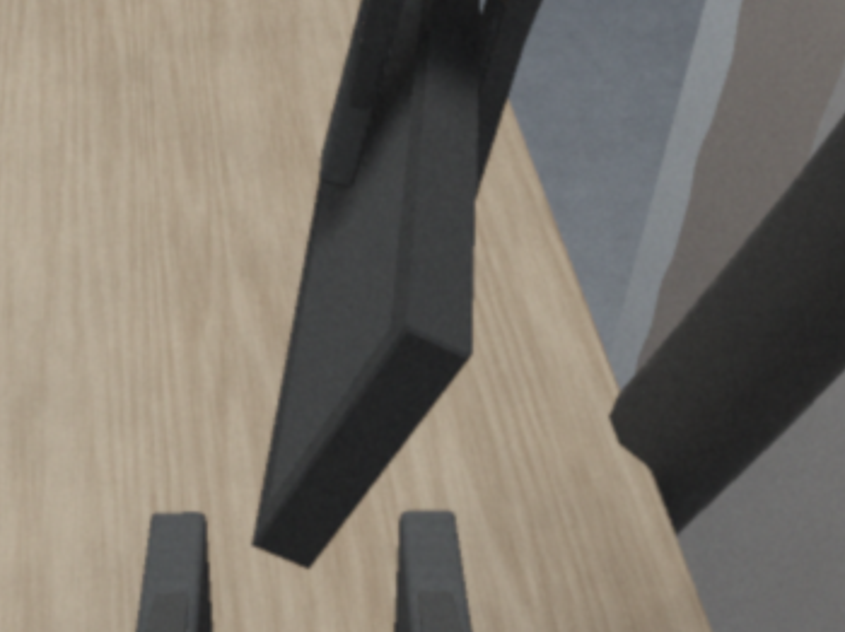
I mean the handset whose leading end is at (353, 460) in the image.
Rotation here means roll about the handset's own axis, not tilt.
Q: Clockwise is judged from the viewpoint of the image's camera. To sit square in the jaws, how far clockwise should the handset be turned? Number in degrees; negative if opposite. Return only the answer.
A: -13
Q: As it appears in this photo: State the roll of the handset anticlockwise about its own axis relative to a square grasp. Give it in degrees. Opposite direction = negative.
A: -13
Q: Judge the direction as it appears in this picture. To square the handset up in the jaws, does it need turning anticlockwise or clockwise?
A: anticlockwise
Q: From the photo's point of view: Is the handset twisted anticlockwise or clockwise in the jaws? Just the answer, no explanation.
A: clockwise
